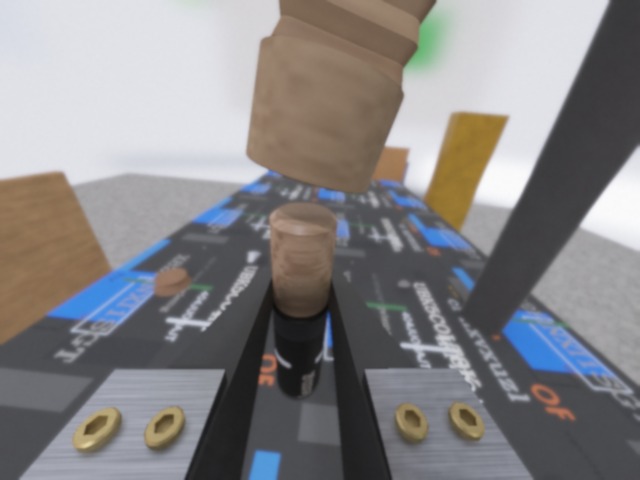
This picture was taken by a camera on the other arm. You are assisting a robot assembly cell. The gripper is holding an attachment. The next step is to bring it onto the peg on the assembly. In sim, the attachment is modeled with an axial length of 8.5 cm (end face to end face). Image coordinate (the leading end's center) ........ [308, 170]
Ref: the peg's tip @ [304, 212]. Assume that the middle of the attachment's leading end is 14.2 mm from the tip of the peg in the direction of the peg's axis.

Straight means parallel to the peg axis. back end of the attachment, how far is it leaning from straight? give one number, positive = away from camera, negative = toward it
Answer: +4°
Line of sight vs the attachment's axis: 81 degrees
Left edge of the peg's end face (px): [275, 211]

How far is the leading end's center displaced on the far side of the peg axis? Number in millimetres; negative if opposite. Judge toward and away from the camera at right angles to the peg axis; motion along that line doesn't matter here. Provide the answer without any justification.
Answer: -3.4

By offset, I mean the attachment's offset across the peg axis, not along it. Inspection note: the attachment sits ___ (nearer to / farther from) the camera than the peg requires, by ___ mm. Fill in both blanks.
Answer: Nearer to, 3.4 mm

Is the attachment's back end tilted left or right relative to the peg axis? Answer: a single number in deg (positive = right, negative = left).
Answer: 13

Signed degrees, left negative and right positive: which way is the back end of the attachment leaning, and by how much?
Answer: +13°
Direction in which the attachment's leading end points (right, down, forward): [-0.29, 0.85, 0.43]
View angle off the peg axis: 66 degrees
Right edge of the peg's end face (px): [332, 214]
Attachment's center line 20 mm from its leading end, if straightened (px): [312, 81]
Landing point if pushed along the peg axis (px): [306, 217]
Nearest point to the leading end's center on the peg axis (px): [306, 167]
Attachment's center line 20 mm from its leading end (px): [331, 86]
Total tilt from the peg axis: 13 degrees
